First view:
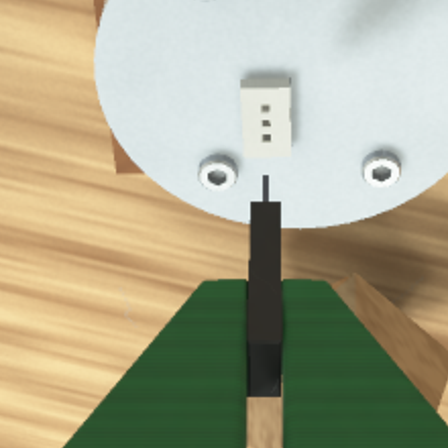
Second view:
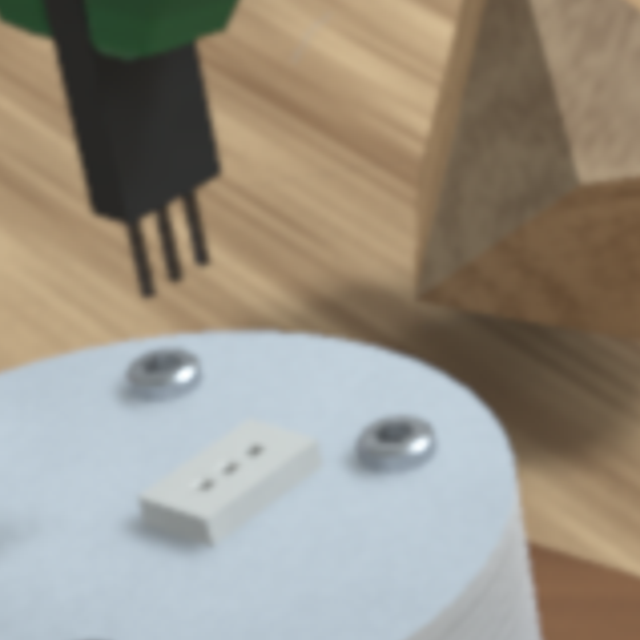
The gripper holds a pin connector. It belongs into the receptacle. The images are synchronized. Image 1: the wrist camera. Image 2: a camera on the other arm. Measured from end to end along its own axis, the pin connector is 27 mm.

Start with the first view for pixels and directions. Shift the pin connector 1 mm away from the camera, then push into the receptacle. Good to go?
Yes. It's already straight, so go ahead.
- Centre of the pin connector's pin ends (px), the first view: (265, 193)
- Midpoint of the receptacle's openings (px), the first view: (266, 123)
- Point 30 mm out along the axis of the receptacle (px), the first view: (265, 285)
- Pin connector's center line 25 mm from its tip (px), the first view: (264, 353)
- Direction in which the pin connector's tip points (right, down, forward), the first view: [0.01, -0.52, 0.85]
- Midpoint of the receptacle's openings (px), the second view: (228, 467)
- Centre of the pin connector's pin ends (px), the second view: (176, 279)
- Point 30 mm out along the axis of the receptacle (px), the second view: (140, 71)
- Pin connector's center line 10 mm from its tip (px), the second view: (147, 142)
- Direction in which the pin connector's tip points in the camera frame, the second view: [0.08, 0.82, 0.57]
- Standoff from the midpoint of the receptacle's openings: 15 mm
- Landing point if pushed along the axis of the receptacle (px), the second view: (219, 473)
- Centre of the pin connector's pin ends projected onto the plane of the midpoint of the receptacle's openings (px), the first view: (266, 118)
